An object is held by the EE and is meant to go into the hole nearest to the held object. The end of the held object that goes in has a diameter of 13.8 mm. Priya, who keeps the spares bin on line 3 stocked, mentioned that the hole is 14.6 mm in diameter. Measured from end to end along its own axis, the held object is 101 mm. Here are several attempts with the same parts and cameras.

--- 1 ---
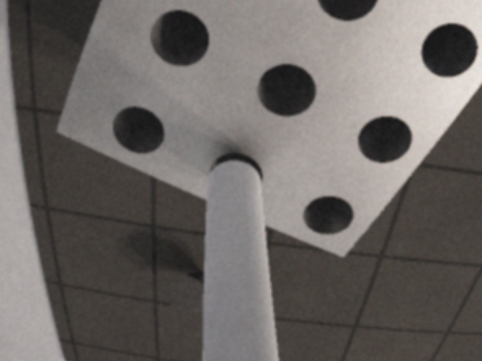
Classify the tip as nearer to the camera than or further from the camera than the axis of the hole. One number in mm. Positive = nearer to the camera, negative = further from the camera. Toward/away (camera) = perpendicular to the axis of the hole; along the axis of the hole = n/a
2

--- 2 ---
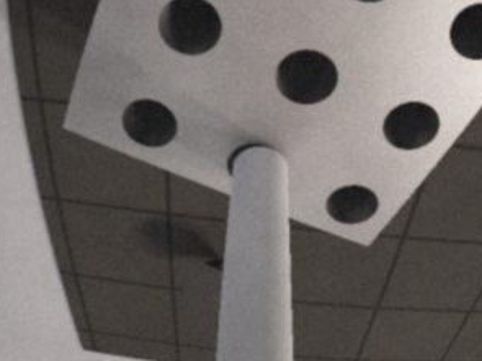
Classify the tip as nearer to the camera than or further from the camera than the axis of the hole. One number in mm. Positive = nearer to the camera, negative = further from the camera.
1

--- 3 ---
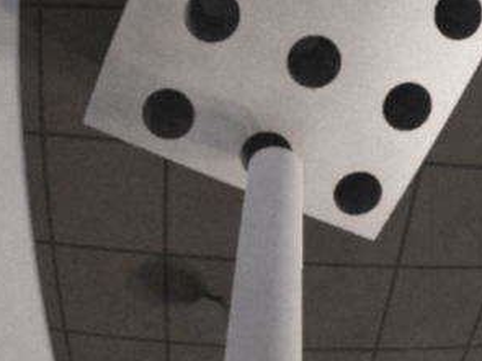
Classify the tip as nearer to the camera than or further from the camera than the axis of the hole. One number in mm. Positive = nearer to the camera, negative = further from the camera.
1
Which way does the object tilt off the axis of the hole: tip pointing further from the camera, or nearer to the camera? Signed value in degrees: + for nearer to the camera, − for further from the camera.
13
